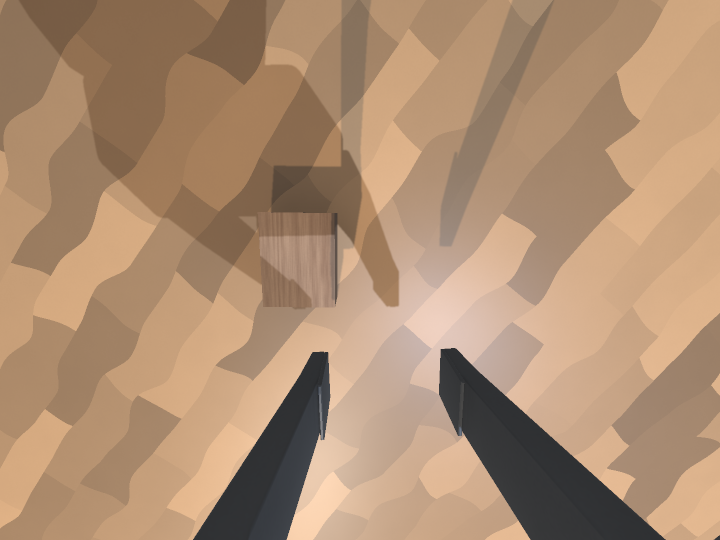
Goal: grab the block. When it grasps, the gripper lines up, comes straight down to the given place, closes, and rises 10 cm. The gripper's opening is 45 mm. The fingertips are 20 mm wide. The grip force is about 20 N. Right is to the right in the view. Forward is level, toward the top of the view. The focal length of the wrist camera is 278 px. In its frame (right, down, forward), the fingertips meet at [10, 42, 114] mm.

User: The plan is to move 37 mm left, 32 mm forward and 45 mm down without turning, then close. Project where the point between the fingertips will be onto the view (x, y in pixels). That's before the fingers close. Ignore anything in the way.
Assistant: [308, 272]

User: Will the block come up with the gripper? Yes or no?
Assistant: Yes
